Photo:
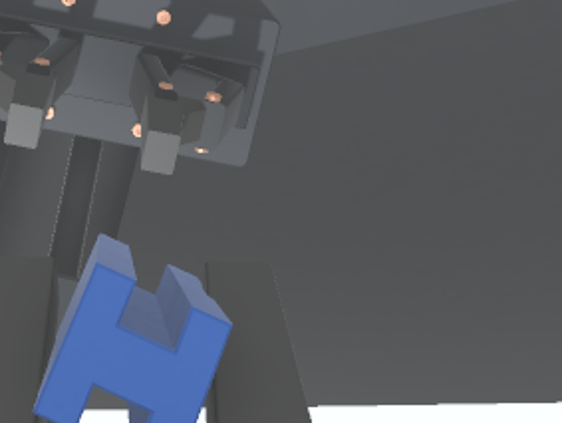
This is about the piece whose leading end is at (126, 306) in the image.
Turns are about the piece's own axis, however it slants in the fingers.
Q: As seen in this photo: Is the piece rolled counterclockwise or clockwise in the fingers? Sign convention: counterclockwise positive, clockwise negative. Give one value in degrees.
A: -22

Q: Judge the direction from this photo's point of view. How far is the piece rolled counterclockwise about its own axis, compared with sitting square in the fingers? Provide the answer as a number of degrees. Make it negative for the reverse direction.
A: -22
